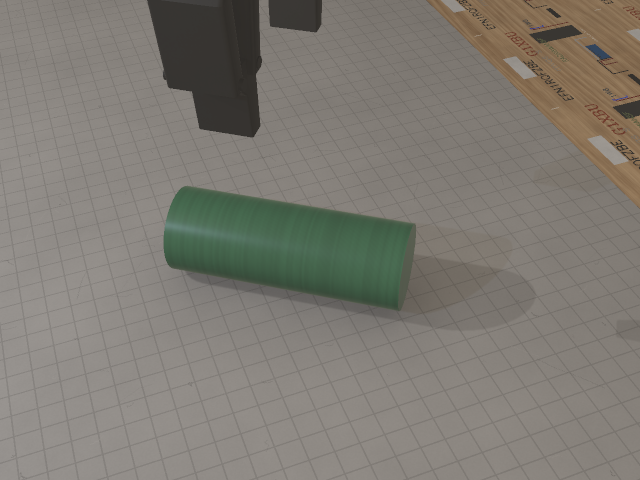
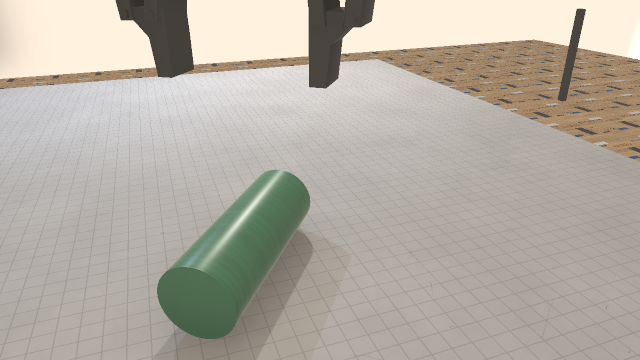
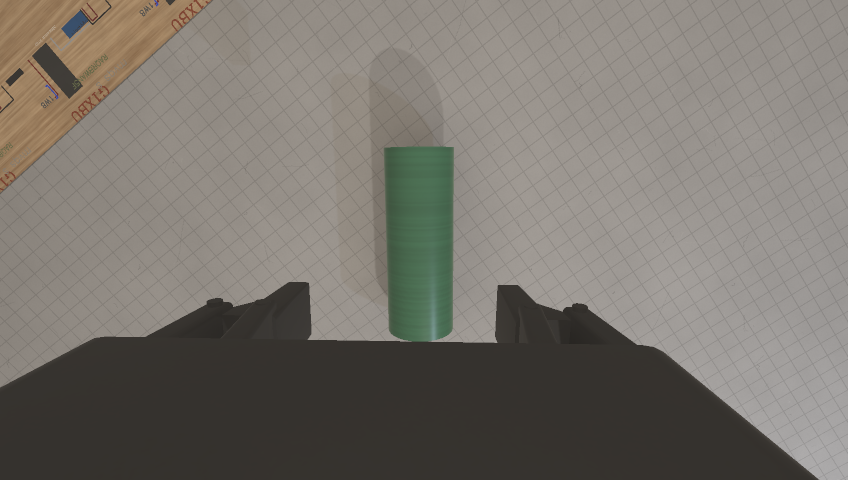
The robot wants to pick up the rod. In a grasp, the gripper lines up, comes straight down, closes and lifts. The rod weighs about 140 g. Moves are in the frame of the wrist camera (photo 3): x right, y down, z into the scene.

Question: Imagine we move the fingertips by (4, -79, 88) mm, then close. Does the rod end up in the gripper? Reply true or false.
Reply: true

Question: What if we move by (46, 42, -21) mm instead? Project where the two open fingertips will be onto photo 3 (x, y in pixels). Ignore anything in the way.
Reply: (426, 444) and (642, 448)

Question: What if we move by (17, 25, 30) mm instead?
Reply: (364, 350) and (520, 352)

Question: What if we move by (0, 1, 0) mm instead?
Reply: (310, 311) and (496, 314)

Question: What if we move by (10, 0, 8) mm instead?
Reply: (340, 305) and (516, 308)

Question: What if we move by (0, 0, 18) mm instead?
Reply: (322, 301) and (488, 303)

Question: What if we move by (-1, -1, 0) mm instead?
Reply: (308, 307) and (494, 310)

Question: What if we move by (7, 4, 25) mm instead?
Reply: (341, 307) and (501, 310)
